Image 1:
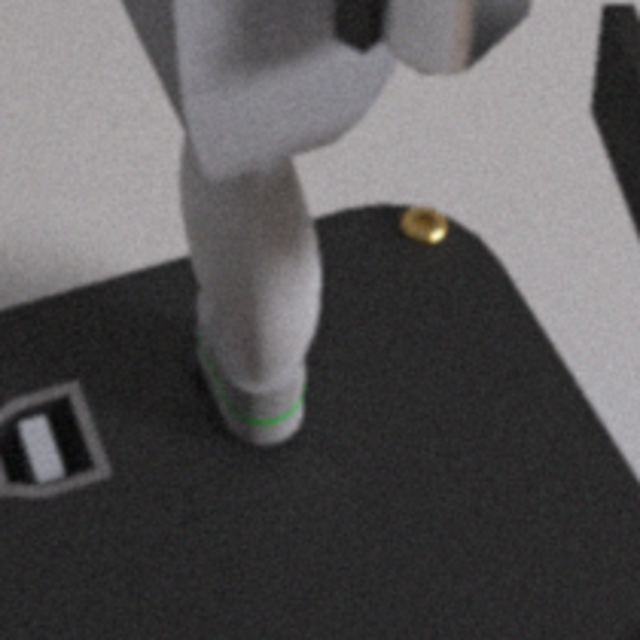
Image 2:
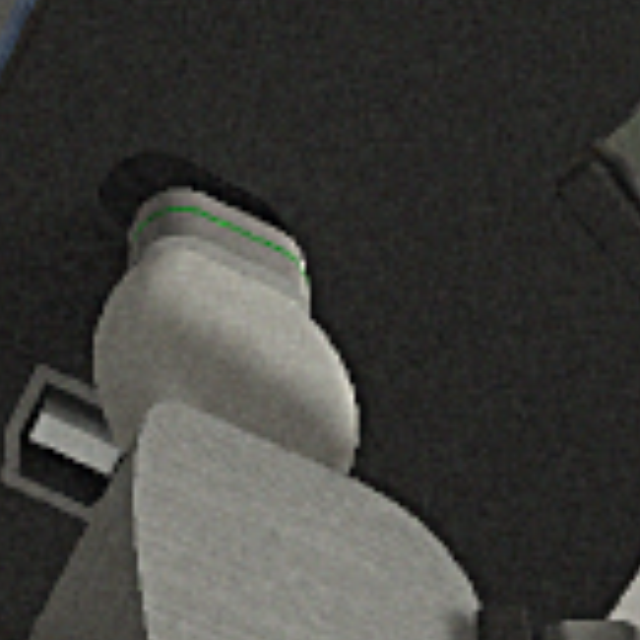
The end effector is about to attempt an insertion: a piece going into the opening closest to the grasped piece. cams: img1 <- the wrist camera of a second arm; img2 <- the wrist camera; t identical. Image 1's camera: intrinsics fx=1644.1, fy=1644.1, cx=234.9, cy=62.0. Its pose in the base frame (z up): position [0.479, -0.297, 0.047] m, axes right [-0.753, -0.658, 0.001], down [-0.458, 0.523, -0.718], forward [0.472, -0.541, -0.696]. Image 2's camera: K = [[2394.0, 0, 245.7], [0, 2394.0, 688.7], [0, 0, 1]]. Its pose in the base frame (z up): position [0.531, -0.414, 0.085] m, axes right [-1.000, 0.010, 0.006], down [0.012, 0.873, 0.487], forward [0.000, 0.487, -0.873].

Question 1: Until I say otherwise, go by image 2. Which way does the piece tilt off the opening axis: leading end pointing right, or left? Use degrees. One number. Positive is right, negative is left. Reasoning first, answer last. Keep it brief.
Leading end at (218, 250)
30 mm back along its center line: (229, 448)
If it were straight, that would be at (216, 421)
The difference has a component of 14.2 px right
At about 17.37 px/mm, that's 14.2 / 17.37 = 0.8 mm
Its back end leans asin(0.8 / 30) = 2° that way, so its leading end points left
Final answer: -2

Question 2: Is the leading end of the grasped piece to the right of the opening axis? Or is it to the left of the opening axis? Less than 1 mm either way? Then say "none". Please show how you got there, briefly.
Leading end at (218, 250), opening at (190, 229)
Gap along the axis ≈ 1.9 mm
Pushed straight in, it lands at (218, 241)
Its miss has a component of 28.2 px right
Scale that way ≈ 14.5 px/mm
Offset = 28.2 / 14.5 = 1.9 mm
Final answer: right

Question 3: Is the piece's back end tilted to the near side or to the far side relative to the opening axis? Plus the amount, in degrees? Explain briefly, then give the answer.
Leading end at (218, 250)
30 mm back along its center line: (229, 448)
If it were straight, that would be at (216, 421)
The difference has a component of 26.9 px to the far side
At about 16.07 px/mm, that's 26.9 / 16.07 = 1.7 mm
Its back end leans asin(1.7 / 30) = 3° that way, so its leading end points to the near side
Final answer: far side, 3°

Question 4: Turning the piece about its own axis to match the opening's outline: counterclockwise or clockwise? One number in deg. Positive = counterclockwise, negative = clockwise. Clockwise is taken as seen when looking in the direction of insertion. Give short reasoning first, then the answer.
Across its leading end, its midline runs from (141, 214) to (293, 285)
Matched to the opening, that would run from (141, 214) to (293, 286)
So it's rolled about 1° counterclockwise
Final answer: -1

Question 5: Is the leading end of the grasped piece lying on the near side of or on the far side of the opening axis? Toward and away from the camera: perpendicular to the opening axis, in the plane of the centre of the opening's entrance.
far side

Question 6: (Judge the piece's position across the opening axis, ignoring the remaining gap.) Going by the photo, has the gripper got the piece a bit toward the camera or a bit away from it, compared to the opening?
A bit away from the camera, 0.8 mm.

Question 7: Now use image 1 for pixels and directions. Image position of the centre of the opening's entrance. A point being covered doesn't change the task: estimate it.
(240, 380)

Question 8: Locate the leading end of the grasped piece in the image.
(250, 386)

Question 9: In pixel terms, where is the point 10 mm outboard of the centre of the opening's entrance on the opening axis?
(240, 312)

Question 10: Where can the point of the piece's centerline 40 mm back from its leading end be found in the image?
(244, 80)

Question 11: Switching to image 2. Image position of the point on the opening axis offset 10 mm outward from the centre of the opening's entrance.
(188, 278)

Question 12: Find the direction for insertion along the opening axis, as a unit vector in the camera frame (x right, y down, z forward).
[-0.01, -0.49, 0.87]

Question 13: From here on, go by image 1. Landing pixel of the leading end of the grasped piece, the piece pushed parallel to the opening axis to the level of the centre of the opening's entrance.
(250, 398)

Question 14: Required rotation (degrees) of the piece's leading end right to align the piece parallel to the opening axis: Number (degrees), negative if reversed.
-1

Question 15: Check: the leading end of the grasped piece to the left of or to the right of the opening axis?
right
